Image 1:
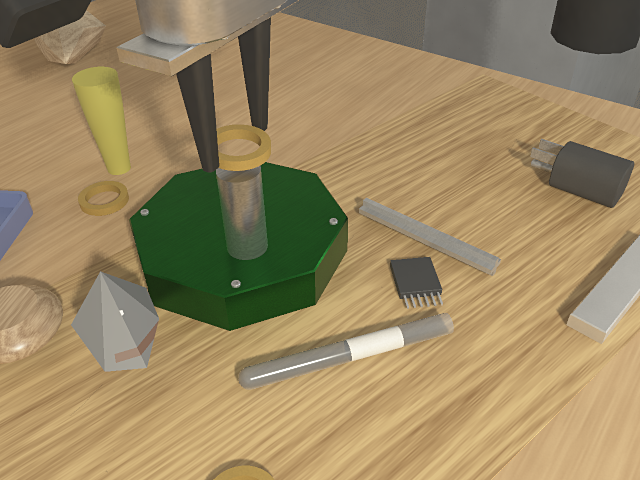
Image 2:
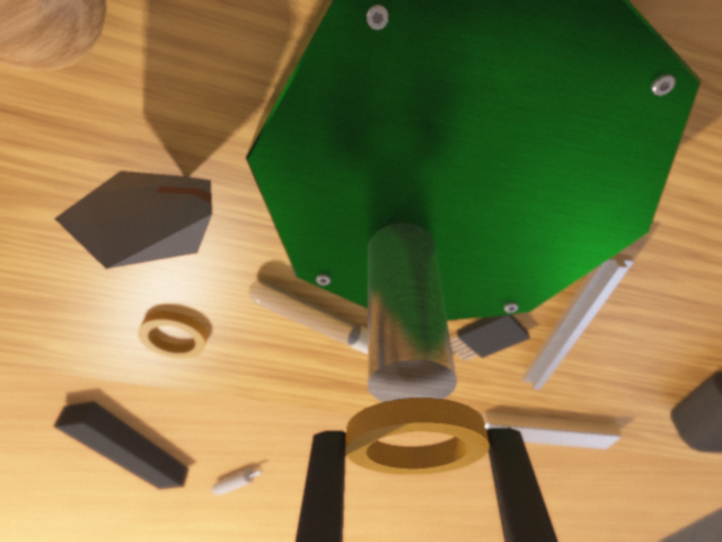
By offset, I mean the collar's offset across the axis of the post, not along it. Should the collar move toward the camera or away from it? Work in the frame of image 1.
away
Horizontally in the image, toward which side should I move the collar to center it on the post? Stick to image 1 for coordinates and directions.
The left.
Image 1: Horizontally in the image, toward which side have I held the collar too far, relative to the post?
The right.
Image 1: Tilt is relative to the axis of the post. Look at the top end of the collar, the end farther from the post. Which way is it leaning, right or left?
Right
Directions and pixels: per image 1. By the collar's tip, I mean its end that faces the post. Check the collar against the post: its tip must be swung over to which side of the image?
Right
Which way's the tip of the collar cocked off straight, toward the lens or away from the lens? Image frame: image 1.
Away
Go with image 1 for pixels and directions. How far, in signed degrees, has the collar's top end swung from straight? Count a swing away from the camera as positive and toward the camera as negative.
-2°
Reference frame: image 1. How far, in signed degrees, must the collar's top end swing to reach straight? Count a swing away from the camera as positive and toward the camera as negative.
+2°
